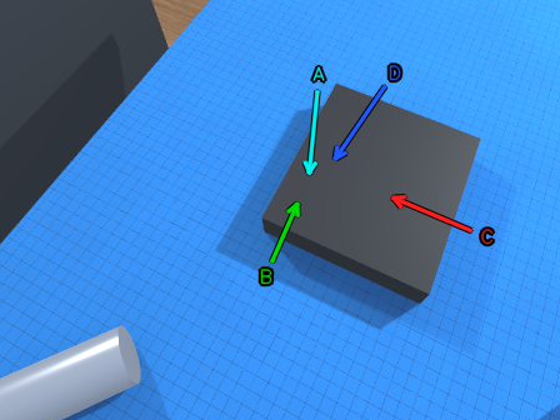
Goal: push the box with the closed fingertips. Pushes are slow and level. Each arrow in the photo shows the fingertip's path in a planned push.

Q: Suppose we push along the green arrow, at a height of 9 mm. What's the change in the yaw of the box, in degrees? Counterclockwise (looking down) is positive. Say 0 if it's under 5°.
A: -16
